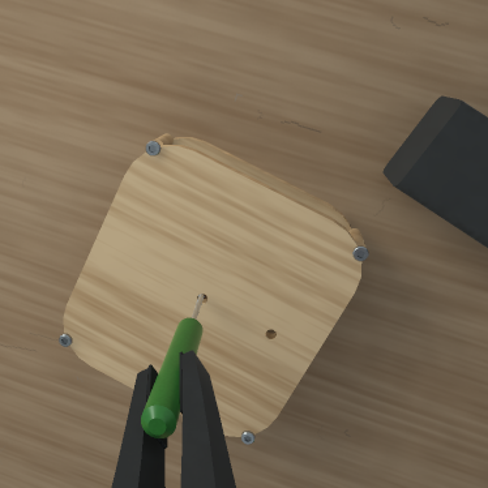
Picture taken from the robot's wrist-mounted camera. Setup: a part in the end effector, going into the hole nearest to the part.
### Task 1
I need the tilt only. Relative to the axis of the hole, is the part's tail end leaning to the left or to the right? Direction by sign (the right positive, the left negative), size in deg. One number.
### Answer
1.1
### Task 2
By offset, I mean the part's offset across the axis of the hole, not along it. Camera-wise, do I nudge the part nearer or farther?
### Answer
farther
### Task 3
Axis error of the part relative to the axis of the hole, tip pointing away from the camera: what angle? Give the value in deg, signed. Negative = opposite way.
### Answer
3.5
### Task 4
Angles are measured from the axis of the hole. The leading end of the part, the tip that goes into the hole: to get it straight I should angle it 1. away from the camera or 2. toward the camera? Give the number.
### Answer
2
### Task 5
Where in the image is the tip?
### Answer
(202, 293)
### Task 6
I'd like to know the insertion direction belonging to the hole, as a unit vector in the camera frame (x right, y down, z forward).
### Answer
[0.19, -0.25, 0.95]
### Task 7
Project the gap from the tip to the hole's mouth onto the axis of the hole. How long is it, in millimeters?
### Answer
0.2 mm
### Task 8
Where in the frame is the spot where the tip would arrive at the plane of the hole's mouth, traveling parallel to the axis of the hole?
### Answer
(202, 293)
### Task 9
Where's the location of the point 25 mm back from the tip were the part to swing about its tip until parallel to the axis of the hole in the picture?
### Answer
(191, 321)
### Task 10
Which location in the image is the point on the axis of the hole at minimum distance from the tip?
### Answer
(202, 299)
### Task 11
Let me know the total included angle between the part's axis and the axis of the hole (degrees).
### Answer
3.7
